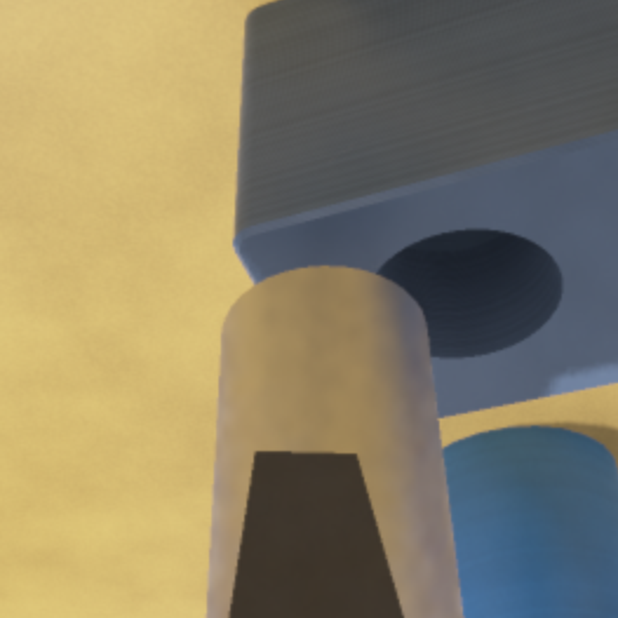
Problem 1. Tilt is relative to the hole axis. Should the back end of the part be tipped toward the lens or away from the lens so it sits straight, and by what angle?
Away from the lens, 2°
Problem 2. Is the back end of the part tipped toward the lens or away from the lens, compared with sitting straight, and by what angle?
Toward the lens, 2°
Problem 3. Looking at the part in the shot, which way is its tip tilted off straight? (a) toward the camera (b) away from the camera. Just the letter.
b
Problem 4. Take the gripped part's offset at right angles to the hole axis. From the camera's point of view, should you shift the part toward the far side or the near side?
The far side
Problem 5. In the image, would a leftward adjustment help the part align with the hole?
No
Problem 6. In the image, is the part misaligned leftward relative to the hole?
Yes
